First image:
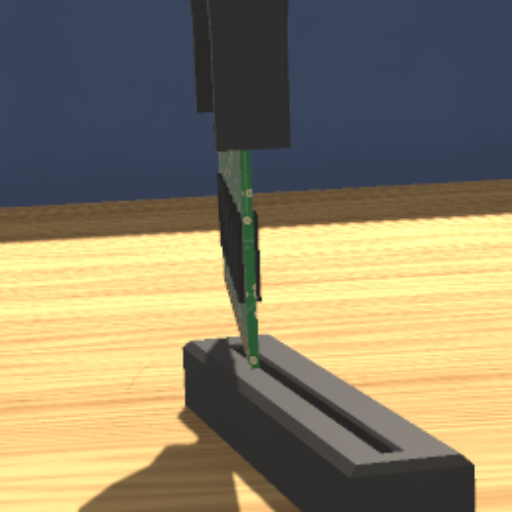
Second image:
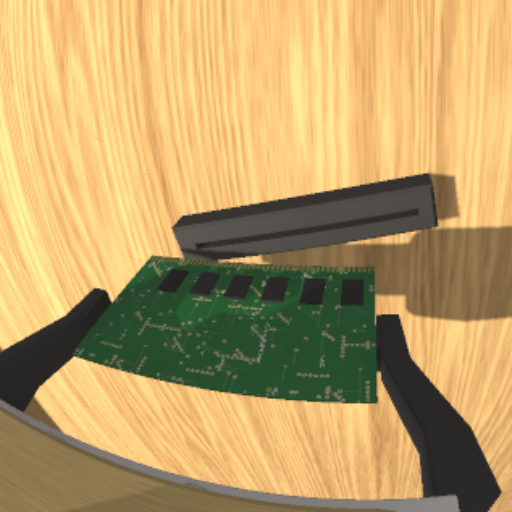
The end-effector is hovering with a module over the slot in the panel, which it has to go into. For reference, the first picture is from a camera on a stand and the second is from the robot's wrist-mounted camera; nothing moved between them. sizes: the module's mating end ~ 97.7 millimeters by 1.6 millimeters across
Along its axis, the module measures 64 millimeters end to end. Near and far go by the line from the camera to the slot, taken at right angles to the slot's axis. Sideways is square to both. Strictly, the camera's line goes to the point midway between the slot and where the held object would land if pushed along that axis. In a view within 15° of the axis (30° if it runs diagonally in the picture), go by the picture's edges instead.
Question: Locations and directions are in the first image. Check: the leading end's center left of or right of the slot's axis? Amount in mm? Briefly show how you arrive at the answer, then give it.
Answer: Leading end at [239, 318], slot at [302, 390]
Gap along the axis ≈ 10.3 mm
Pushed straight in, it lands at [241, 373]
Its miss has a component of 60.1 px left
Scale that way ≈ 5.52 px/mm
Offset = 60.1 / 5.52 = 10.9 mm
Answer: 10.9 mm left
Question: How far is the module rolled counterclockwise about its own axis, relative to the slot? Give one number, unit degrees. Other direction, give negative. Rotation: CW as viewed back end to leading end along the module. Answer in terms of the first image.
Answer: -11
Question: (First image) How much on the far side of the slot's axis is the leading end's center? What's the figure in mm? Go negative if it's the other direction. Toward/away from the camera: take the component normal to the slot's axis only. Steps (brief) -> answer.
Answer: The first image: leading end at [239, 318], slot at [302, 390]
The second image: leading end at [253, 264], slot at [299, 232]
Let g be the gap along the axis, d the offset away from the first image's camera, and s the offset to the right in the first image
s ≈ -10.9 mm
In the first image it looks 13.7 mm out along the axis: 0.98 g + 0.21 d = 13.7
In the second image it looks -13.5 mm across the axis (right is positive): -0.95 d - 0.3 s = -13.5
Solving: g = 10.2 mm, d = 17.7 mm
Answer: 17.7
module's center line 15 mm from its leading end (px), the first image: [235, 237]
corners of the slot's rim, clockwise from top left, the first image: [231, 346], [244, 345], [396, 448], [380, 450]
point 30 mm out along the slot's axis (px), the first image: [296, 220]
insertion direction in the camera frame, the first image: [0.05, 0.97, 0.24]
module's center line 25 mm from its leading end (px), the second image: [236, 303]
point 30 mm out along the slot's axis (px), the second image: [285, 275]
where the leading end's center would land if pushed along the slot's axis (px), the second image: [260, 251]
